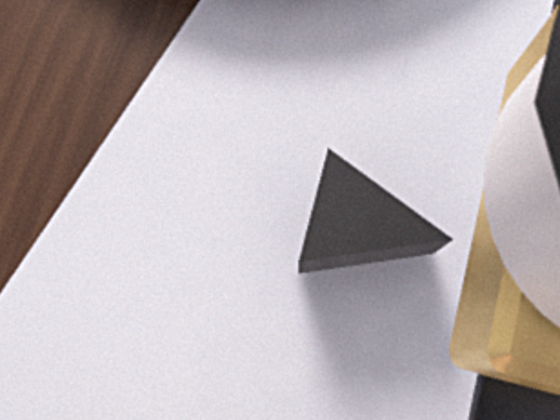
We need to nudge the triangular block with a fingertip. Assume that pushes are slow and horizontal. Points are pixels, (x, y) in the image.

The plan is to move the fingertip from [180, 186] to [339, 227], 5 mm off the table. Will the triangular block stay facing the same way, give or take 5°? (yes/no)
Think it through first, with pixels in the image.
In the image, it goes mostly right.
The center of mass is at [355, 224]. Projected to the push's height, it's at [353, 230].
The push's line passes through the center of mass.
Pushing right, through the center of mass, slides it with almost no turn.
Answer: yes
